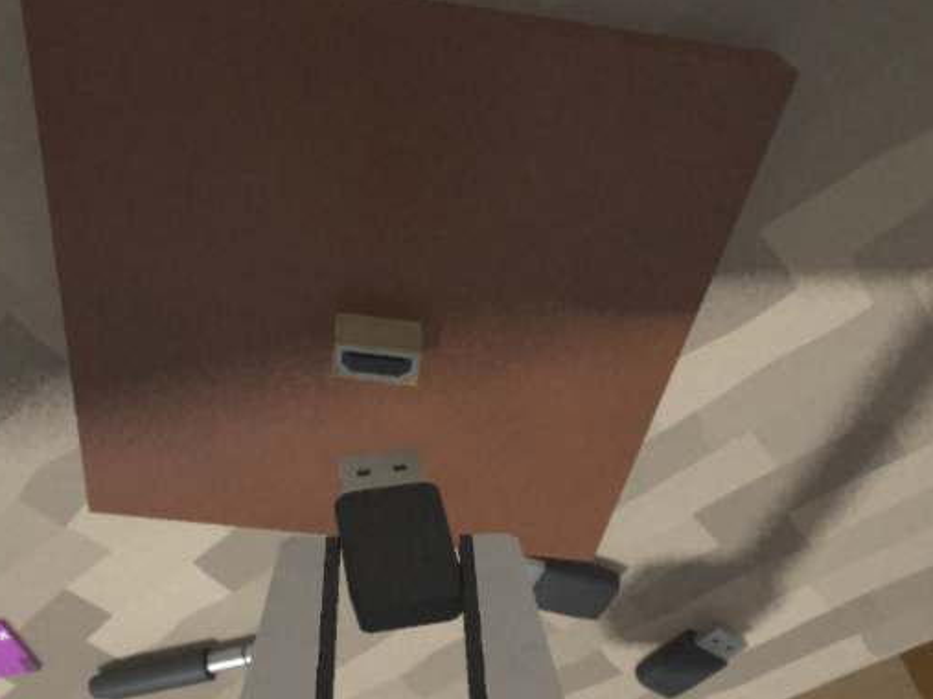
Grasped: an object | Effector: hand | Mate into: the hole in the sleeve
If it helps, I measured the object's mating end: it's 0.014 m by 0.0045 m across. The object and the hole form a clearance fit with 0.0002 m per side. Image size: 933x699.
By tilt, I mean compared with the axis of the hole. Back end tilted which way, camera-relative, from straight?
Away from the camera.

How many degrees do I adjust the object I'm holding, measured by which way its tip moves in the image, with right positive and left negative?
10.1°

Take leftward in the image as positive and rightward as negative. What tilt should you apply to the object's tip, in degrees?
-10.1°

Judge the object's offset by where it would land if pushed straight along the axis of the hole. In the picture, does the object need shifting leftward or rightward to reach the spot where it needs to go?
It needs shifting leftward.

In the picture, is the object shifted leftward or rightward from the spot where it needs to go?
It's shifted rightward.

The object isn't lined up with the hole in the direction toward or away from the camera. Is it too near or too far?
Too near

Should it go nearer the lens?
No

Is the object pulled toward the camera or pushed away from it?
pulled

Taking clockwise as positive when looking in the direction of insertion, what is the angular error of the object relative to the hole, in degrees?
-8.7°
